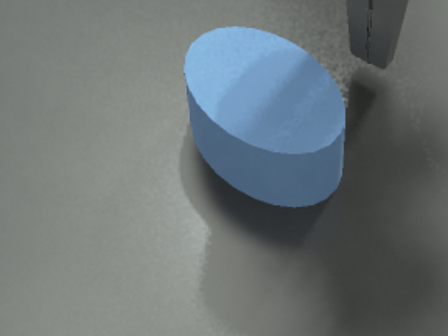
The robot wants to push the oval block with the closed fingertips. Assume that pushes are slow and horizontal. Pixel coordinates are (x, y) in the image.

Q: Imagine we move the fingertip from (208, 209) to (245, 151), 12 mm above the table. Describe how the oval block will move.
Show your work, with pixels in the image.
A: In the image, it goes mostly up.
The center of mass is at (264, 115). Projected to the push's height, it's at (264, 122).
The push's line passes through the center of mass.
Pushing up, through the center of mass, slides it with almost no turn.
Answer: It slides along with almost no turn.
